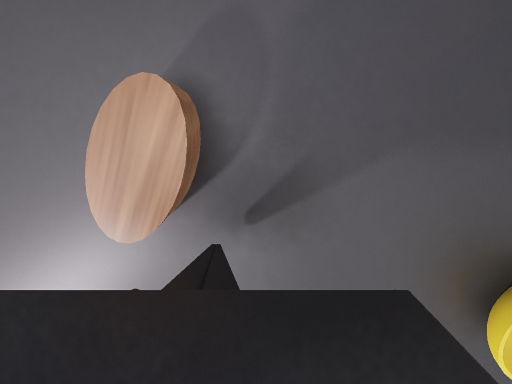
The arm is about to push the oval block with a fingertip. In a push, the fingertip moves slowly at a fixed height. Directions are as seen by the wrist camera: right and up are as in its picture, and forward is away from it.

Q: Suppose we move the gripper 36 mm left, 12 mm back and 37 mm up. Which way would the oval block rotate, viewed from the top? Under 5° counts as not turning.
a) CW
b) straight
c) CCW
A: a
